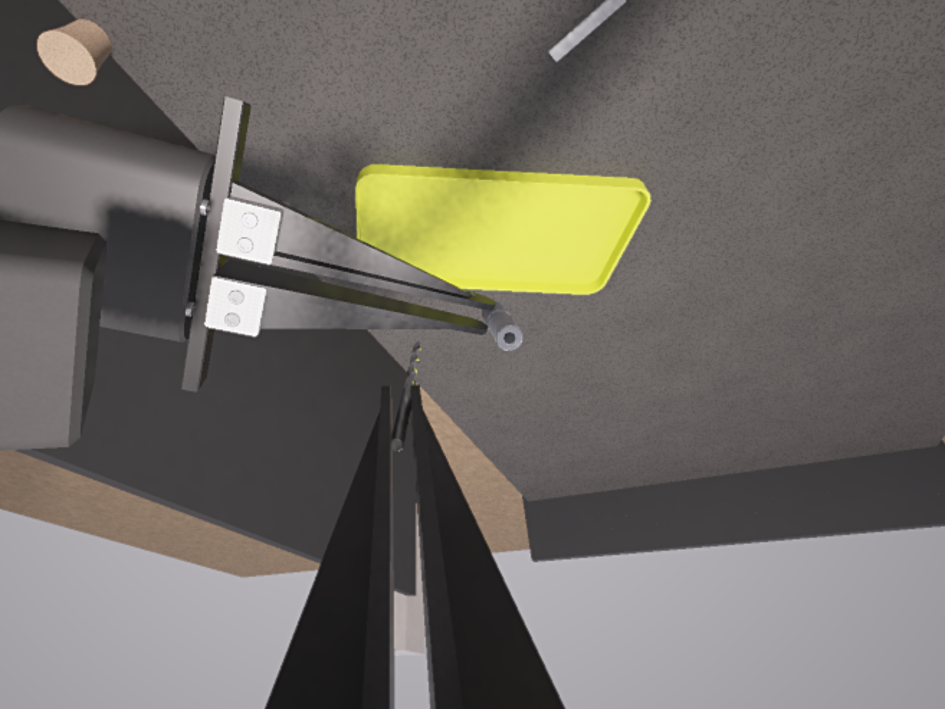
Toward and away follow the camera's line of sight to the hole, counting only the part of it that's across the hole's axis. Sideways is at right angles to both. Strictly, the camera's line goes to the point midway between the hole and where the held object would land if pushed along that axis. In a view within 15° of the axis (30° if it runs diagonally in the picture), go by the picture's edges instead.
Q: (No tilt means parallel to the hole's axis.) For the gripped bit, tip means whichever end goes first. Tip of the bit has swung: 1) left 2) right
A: 2
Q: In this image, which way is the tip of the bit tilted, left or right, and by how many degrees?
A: Right, 8 degrees
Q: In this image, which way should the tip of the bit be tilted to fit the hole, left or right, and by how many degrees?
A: Left, 8 degrees
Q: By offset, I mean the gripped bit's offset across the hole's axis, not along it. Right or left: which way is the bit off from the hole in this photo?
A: It's off to the left.
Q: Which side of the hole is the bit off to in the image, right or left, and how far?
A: Left, 29.4 mm
